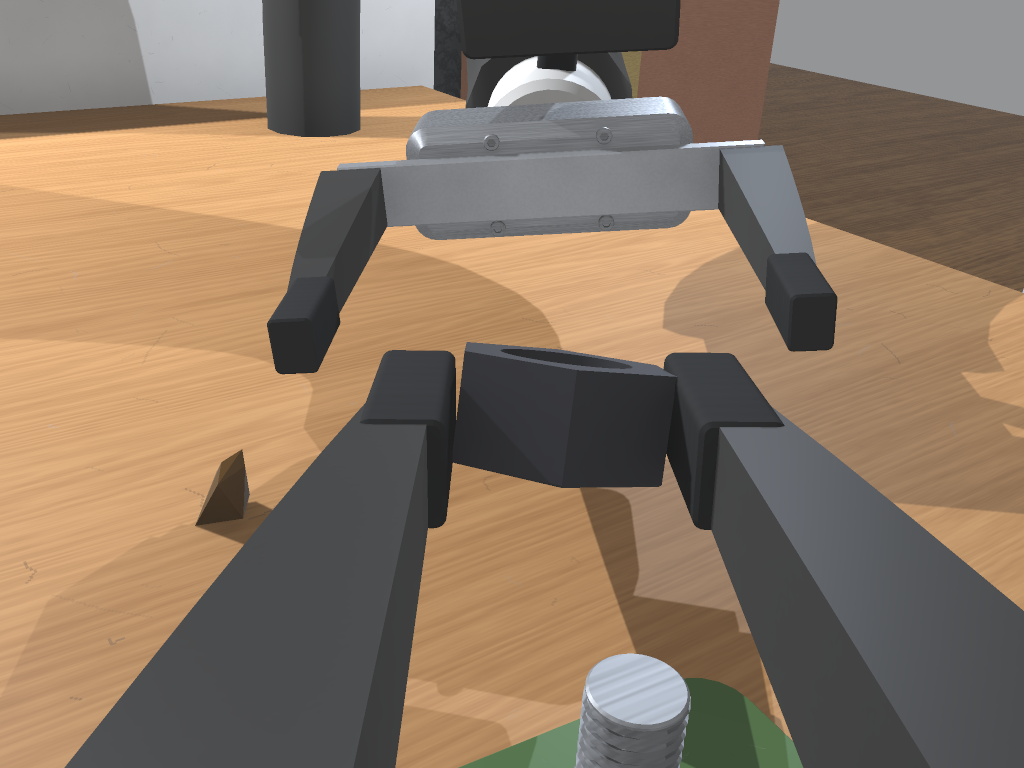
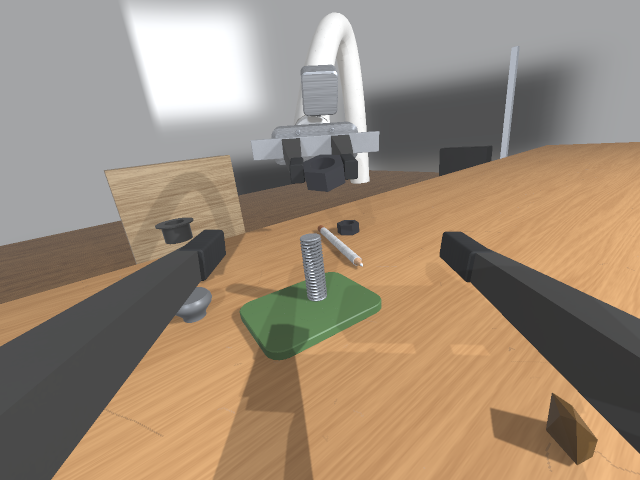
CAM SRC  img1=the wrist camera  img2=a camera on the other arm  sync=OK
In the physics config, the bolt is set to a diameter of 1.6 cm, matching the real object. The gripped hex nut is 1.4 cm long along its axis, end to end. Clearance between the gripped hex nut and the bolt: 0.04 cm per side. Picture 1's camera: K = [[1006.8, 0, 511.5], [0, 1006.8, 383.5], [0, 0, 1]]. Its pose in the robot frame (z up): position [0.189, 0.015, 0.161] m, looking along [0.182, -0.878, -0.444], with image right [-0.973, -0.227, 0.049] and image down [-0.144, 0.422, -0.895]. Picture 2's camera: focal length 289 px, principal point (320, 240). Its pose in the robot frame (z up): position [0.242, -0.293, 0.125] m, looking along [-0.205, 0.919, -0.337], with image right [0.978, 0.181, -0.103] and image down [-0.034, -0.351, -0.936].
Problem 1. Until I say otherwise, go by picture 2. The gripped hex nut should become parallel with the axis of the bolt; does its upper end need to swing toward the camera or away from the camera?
away
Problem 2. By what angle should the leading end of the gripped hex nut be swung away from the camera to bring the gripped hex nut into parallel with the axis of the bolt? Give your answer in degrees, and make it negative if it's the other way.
-20
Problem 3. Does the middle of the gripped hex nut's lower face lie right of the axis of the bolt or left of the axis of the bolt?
right
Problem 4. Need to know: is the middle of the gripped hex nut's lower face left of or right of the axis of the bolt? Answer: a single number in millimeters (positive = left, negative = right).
-15.1
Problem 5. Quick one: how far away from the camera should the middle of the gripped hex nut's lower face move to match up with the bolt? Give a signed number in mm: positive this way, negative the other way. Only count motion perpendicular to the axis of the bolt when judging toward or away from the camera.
-1.6
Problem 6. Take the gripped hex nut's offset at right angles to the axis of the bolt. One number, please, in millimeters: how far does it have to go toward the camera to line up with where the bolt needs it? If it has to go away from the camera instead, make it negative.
+1.6 mm
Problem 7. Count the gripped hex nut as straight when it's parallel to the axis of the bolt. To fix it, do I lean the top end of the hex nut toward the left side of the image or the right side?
Right side
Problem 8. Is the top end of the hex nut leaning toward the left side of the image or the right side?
Left side
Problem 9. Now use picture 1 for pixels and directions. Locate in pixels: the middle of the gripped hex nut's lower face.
(552, 463)
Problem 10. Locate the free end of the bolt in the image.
(637, 687)
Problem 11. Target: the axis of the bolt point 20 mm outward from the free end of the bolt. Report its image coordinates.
(653, 576)
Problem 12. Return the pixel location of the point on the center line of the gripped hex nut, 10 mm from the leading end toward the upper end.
(562, 386)
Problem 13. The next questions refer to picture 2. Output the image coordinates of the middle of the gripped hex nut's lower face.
(325, 181)
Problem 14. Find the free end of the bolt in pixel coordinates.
(310, 236)
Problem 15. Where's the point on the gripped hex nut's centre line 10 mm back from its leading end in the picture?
(323, 168)
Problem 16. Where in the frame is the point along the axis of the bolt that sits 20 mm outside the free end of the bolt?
(306, 210)
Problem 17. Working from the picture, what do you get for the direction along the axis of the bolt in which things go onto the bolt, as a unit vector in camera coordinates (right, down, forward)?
[0.10, 0.94, 0.34]
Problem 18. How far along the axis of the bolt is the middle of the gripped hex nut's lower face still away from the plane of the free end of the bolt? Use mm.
38.3 mm
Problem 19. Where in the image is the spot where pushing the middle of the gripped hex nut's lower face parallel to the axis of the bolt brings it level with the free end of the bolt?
(330, 233)
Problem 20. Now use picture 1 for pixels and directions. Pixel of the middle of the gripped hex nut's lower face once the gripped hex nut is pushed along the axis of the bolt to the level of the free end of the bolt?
(534, 690)
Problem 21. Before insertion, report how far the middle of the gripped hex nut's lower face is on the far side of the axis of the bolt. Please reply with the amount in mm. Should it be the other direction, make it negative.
-3.6
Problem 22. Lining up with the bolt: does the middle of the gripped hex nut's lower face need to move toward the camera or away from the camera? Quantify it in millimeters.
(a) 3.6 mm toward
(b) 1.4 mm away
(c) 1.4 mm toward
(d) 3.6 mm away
d
